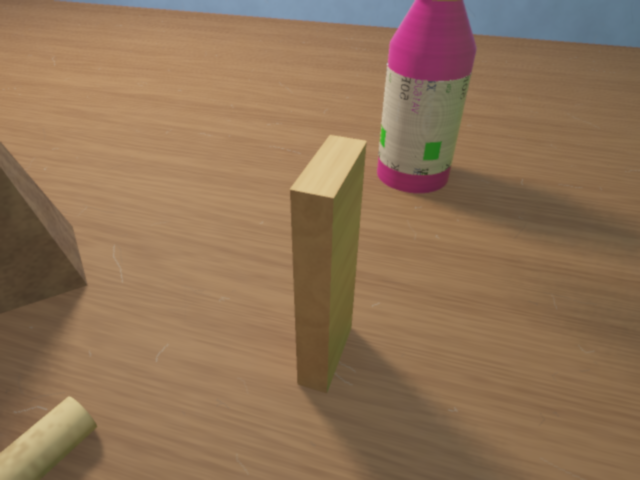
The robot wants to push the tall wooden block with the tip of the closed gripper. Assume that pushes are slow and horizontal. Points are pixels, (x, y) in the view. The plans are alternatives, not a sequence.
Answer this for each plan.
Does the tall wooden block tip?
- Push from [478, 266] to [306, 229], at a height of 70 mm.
Yes
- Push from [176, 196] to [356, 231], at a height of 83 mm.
Yes
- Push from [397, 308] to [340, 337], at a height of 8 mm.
No
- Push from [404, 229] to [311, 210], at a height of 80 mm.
Yes
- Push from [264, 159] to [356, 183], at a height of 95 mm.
Yes
